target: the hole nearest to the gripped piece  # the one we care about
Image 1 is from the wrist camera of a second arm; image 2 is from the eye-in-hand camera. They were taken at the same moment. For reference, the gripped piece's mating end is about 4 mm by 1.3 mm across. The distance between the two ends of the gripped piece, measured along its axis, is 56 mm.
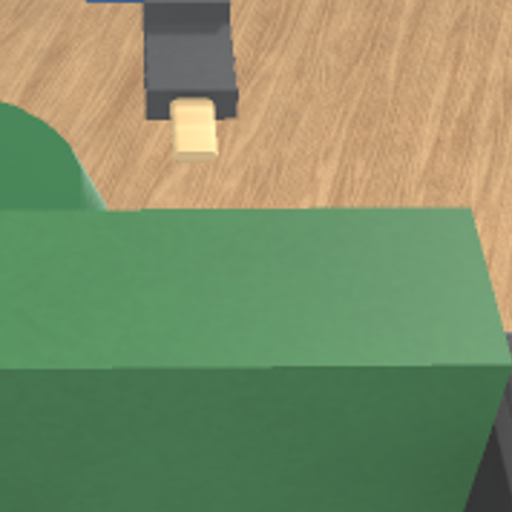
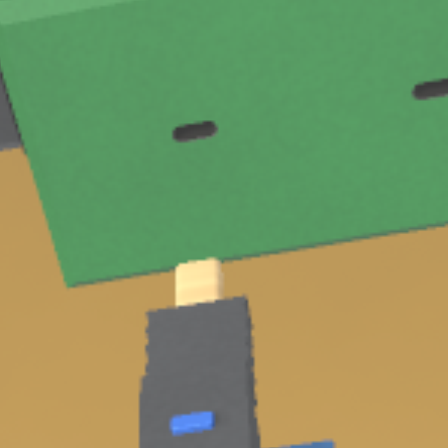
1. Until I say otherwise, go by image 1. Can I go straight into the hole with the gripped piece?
Yes. It's lined up and straight, so push it straight in.
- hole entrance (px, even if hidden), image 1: [209, 342]
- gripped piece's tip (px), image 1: [195, 157]
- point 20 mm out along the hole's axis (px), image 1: [197, 174]
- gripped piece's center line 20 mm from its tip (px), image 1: [186, 25]
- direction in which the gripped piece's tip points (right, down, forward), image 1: [0.01, 0.78, -0.63]
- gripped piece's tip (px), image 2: [198, 267]
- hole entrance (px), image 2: [194, 131]
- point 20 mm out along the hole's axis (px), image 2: [197, 252]
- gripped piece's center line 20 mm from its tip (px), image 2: [201, 419]
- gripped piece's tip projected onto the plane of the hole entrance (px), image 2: [195, 131]
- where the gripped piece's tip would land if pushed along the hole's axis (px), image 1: [208, 342]
